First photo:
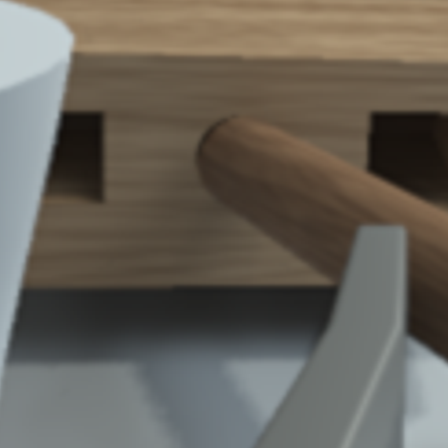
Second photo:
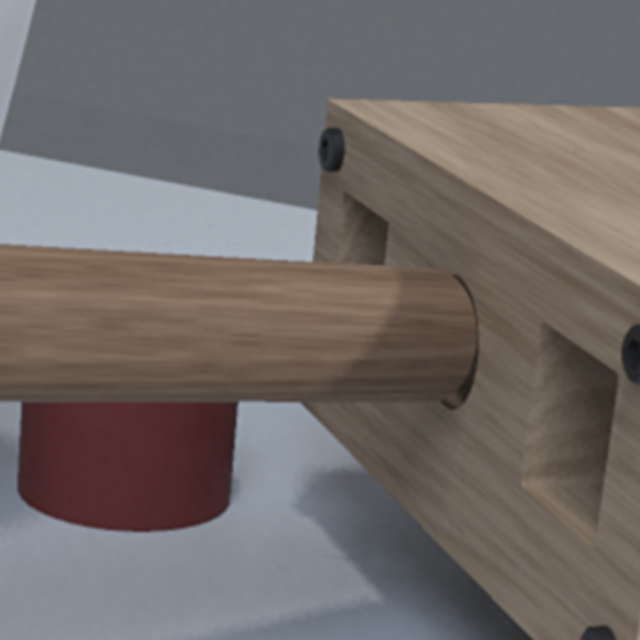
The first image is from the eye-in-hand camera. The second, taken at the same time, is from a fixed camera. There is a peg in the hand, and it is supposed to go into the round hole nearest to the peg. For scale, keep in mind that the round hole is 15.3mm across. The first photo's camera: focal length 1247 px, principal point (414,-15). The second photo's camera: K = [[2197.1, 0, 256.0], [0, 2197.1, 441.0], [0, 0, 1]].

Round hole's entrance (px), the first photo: (240,159)
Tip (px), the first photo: (241,161)
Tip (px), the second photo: (428,335)
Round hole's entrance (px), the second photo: (451,342)
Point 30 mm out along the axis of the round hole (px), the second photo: (196,344)
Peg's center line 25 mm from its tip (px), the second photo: (257,330)
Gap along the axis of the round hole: 2.9 mm
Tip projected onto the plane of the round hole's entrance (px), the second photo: (453,335)
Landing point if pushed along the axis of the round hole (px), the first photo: (241,154)

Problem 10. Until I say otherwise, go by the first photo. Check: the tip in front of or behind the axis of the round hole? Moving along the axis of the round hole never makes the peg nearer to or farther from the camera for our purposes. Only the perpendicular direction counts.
In front

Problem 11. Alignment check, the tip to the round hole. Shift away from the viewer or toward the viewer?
Away

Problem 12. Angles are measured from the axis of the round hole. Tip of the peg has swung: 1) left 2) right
1

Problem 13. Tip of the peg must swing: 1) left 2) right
2

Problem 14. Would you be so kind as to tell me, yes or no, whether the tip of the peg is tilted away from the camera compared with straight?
Yes

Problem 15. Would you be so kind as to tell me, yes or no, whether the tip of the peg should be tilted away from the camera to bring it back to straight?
No
